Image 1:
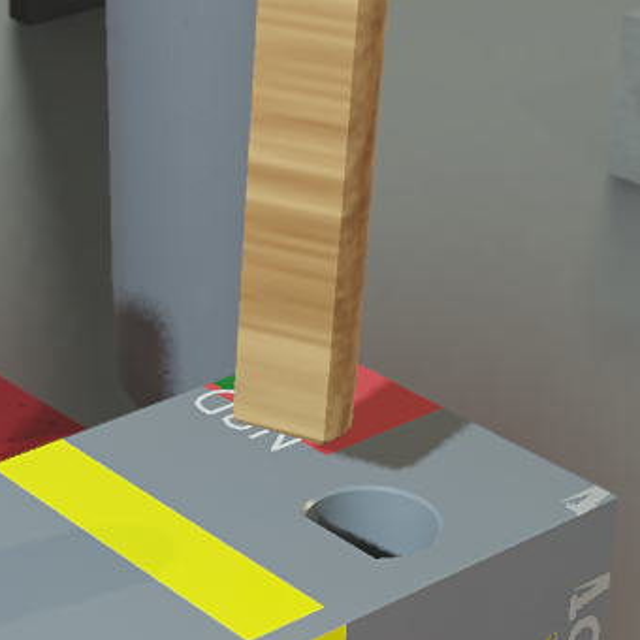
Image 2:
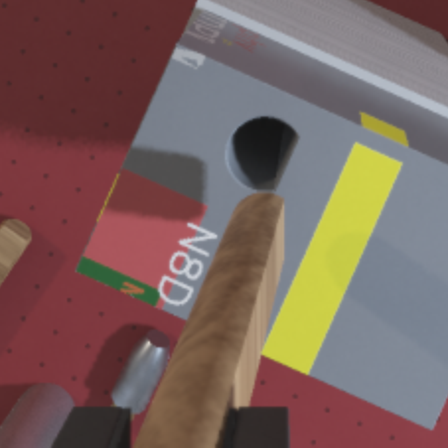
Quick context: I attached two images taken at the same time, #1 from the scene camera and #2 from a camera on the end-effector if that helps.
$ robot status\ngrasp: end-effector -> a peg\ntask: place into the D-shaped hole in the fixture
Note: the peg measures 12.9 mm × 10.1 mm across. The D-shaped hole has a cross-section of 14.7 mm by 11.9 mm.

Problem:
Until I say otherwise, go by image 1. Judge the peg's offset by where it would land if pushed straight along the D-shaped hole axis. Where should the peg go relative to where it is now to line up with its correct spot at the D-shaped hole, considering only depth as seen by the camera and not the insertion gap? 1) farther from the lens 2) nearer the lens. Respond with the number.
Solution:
2

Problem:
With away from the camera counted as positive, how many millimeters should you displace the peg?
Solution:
-2.7 mm

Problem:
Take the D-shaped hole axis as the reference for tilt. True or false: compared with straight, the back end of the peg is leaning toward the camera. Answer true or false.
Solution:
false

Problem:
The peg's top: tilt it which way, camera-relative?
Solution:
Toward the camera.

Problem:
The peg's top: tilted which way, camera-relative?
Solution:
Away from the camera.

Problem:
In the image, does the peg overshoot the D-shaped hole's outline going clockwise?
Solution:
No.

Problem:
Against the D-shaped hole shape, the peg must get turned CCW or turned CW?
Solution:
CW

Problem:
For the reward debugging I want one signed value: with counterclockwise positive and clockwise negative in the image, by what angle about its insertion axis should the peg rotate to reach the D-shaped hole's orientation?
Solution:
-24°

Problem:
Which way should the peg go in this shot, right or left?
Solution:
It should go right.

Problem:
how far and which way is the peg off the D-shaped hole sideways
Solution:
8.8 mm left

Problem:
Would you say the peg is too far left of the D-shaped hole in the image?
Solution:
Yes

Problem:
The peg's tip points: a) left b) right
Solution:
a
